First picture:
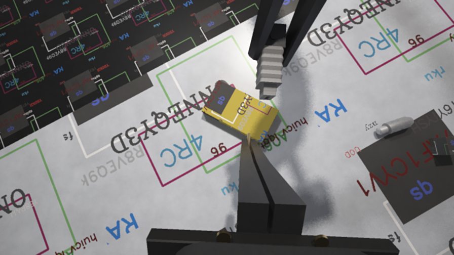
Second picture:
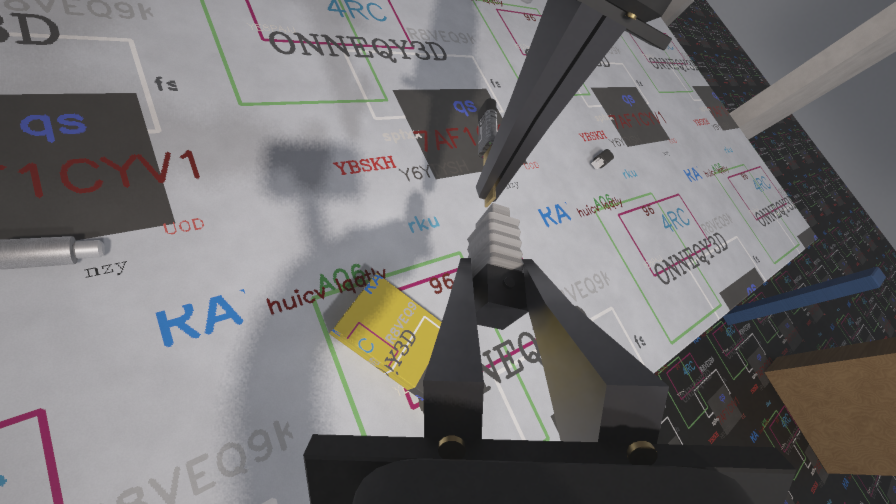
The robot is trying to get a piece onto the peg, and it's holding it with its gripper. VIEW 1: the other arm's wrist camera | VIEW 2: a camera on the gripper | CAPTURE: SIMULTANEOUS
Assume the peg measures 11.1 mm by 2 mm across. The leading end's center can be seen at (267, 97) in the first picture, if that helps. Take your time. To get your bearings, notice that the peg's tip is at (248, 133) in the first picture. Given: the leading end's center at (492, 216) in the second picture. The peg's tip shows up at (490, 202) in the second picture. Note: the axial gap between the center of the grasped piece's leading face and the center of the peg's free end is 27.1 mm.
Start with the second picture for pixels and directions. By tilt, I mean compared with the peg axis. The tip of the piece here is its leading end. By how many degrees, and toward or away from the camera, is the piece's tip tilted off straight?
2.6 degrees, away from the camera.
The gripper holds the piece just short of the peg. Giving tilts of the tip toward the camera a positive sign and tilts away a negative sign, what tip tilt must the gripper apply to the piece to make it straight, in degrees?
+2.6°
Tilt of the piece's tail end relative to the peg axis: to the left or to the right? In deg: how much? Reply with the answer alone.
Right, 0.1 degrees
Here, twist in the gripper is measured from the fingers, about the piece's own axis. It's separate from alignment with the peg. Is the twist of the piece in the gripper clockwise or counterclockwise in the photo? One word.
clockwise
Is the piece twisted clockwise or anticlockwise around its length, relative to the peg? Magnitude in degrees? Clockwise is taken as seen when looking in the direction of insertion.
Anticlockwise, 2.1 degrees
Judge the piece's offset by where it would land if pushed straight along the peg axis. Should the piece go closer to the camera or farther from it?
Farther
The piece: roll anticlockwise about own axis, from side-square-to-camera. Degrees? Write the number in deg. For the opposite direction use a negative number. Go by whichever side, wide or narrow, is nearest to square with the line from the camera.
-29.5
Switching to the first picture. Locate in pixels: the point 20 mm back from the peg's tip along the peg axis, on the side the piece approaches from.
(249, 110)
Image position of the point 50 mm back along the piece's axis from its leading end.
(270, 35)
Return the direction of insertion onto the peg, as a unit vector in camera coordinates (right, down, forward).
[-0.04, 1.00, -0.09]
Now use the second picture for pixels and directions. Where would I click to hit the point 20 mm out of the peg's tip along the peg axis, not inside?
(491, 230)
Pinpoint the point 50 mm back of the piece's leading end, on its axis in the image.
(495, 308)
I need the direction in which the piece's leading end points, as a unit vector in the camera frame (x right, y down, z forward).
[0.03, -0.82, 0.57]
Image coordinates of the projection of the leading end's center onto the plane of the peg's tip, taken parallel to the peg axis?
(490, 174)
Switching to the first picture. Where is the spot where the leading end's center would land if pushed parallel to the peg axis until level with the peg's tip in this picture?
(266, 132)
